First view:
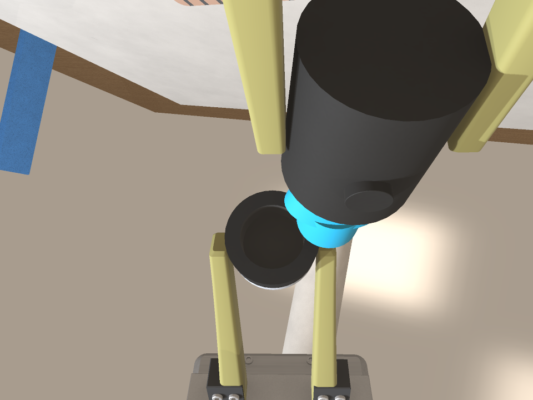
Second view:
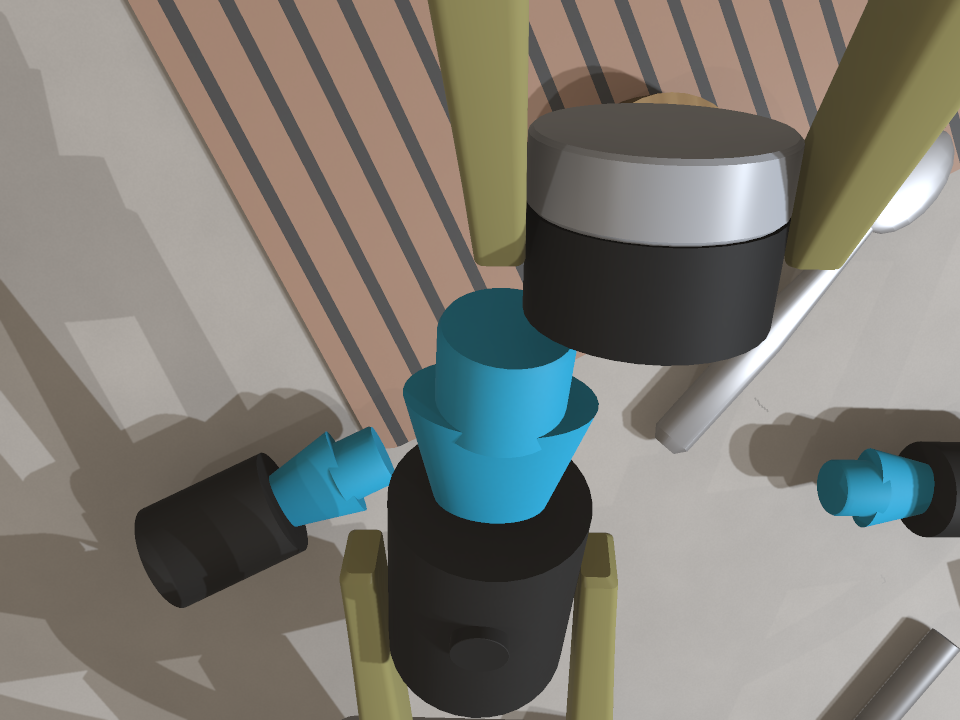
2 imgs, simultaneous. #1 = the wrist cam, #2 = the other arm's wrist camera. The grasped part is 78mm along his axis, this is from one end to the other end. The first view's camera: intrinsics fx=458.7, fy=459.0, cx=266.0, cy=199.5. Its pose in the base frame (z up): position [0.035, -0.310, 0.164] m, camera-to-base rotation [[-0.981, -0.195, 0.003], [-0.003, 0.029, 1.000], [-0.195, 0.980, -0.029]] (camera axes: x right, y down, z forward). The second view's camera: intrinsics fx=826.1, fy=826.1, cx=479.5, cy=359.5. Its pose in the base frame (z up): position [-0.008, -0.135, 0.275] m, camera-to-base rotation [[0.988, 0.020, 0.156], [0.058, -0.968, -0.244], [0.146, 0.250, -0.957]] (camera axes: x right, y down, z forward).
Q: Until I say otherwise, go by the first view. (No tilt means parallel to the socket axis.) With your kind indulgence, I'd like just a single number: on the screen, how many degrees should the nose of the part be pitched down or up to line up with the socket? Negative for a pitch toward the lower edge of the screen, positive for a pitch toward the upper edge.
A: +12°
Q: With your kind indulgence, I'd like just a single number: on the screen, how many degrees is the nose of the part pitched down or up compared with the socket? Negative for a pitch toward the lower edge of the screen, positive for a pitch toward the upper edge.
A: -12°
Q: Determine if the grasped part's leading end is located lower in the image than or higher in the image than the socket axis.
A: Higher
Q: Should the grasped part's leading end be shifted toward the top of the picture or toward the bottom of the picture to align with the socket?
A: Down
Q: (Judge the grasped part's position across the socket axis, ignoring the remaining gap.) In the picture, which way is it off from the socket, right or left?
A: right
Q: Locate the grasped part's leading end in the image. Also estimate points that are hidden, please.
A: (326, 220)
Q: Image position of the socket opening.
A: (272, 236)
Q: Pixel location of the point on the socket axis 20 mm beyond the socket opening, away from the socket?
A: (270, 223)
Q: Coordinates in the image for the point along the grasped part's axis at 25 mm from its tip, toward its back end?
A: (340, 184)
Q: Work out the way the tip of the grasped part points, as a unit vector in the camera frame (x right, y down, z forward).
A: [-0.03, 0.45, 0.89]
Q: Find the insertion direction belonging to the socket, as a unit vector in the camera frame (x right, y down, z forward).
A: [0.04, 0.26, 0.96]
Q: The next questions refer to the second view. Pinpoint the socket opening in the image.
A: (643, 309)
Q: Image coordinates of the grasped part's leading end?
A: (508, 326)
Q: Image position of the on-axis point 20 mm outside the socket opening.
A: (630, 435)
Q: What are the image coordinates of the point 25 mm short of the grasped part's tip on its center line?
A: (495, 449)
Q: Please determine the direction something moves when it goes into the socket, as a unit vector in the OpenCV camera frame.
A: [0.01, -0.89, -0.46]
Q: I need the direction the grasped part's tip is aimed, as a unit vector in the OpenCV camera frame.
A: [0.06, -0.77, -0.63]
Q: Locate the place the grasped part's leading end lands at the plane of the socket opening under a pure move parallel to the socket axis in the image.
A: (509, 292)
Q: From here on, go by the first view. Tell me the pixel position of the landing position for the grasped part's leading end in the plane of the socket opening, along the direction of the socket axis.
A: (325, 223)
